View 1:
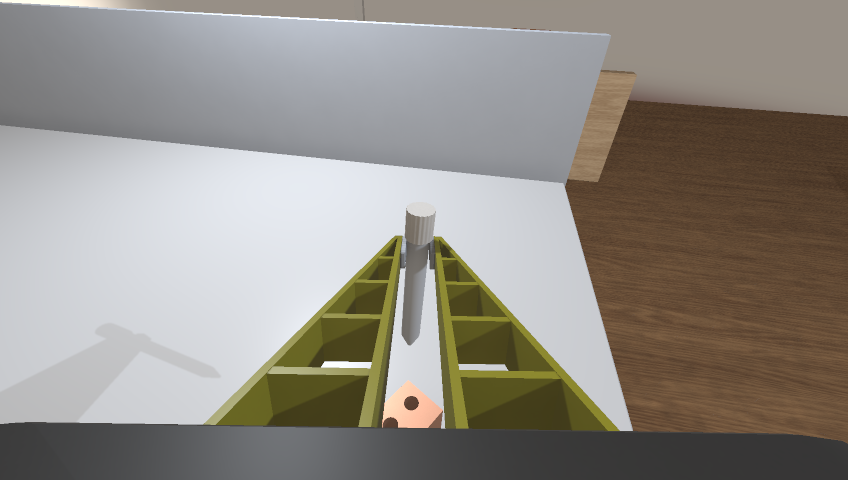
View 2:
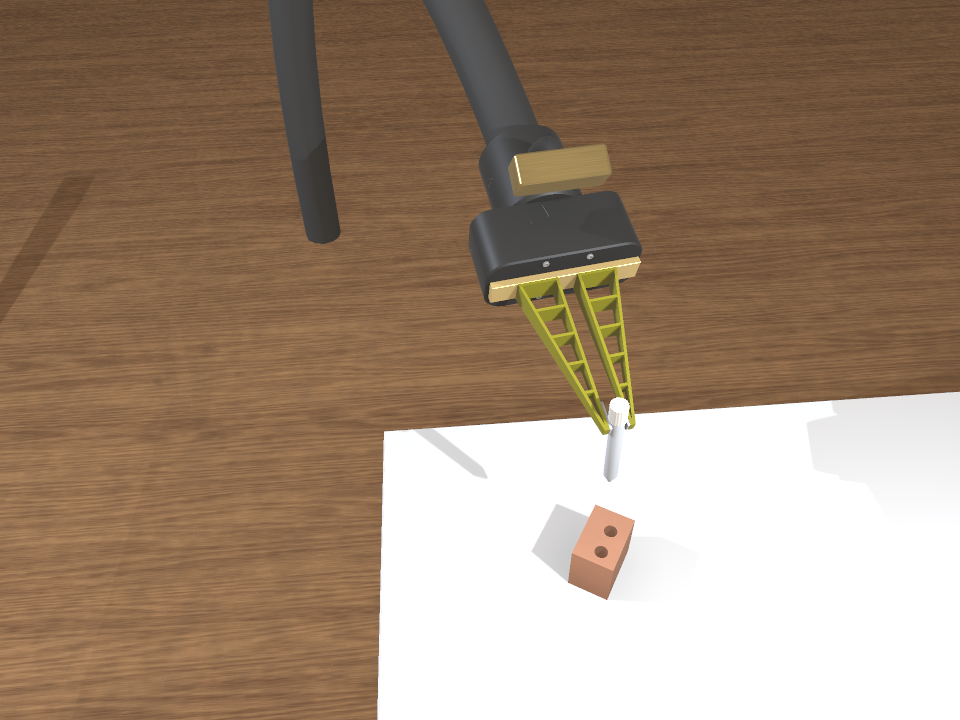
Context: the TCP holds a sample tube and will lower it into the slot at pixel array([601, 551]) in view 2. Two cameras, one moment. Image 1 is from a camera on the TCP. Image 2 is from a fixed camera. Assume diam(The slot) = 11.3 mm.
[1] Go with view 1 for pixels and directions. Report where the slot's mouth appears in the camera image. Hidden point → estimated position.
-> [411, 403]

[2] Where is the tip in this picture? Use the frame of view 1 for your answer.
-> [409, 343]

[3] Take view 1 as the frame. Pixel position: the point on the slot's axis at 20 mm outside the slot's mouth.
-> [411, 389]

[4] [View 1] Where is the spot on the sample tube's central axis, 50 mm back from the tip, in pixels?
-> [415, 280]

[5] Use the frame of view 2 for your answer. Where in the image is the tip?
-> [609, 480]

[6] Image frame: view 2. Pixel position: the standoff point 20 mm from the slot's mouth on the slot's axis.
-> [603, 538]

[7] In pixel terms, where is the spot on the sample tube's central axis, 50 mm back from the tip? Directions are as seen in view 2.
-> [614, 441]

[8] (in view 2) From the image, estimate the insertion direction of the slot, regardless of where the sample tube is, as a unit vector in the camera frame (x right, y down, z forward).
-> [0.02, 0.71, 0.70]

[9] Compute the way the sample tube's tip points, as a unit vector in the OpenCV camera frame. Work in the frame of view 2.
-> [0.06, 0.67, 0.74]

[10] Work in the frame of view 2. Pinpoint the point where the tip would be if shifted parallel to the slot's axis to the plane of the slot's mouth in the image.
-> [598, 542]

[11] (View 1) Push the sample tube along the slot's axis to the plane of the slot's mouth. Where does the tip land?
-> [409, 415]

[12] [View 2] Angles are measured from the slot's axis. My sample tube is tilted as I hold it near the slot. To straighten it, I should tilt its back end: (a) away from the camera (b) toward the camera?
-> a

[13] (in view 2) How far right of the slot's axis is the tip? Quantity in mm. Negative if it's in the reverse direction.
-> -3.6

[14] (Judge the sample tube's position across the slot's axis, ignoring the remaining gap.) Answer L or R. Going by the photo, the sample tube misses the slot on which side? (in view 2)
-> L

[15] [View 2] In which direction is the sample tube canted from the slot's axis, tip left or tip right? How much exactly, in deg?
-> right, 1°

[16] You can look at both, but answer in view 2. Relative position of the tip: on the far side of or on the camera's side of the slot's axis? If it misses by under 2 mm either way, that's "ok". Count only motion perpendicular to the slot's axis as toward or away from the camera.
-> far side

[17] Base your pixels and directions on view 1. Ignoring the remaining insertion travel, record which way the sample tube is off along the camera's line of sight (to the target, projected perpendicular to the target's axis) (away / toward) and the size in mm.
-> Toward, 9.0 mm
